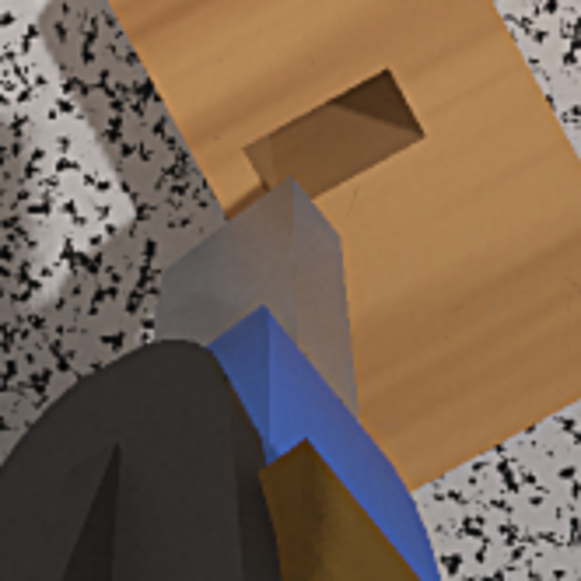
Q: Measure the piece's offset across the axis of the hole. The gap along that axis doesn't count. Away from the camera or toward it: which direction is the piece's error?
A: Away from the camera.

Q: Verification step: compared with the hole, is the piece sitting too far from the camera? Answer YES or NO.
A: YES

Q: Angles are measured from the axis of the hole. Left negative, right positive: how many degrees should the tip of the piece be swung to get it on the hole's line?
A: -4°

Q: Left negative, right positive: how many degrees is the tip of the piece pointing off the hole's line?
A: 4°

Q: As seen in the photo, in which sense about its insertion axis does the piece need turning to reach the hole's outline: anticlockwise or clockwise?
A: clockwise

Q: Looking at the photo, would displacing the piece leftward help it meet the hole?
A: No

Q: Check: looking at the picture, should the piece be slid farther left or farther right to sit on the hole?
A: Farther right
